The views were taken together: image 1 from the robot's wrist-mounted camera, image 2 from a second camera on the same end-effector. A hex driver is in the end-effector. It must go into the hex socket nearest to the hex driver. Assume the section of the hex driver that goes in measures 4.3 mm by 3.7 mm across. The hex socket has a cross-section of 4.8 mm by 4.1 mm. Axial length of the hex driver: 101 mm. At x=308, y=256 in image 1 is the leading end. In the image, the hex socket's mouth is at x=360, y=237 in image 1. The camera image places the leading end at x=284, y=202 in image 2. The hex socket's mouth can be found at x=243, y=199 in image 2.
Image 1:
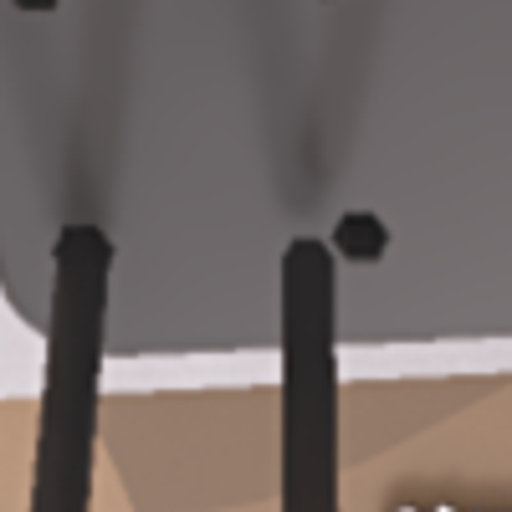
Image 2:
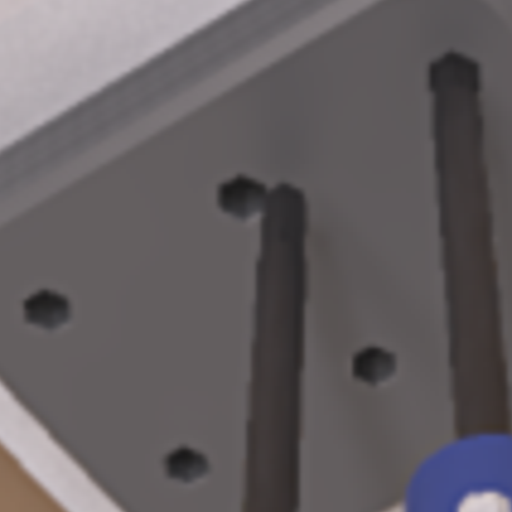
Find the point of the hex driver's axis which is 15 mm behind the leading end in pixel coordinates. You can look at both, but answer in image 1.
x=308, y=376
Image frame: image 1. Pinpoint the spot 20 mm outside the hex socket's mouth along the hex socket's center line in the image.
x=364, y=385
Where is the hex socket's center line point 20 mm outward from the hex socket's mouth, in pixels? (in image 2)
x=240, y=332
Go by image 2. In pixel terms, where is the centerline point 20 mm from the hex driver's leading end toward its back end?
x=278, y=328
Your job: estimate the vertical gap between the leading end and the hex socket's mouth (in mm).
3.2
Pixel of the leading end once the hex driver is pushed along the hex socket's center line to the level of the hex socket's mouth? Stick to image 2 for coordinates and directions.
x=284, y=182
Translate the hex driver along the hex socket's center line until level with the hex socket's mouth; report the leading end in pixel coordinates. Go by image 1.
x=308, y=233
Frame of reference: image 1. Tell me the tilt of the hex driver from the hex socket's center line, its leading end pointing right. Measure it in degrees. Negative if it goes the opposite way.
0
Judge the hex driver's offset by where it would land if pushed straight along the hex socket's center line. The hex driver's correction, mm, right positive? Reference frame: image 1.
4.2 mm
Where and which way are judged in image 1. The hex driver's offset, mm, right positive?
-4.2 mm
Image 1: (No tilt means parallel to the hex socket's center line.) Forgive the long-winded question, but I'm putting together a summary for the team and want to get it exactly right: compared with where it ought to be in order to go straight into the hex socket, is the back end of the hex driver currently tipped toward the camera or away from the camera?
Away
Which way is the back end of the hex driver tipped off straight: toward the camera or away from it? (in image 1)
The back end is tipped away from the camera.
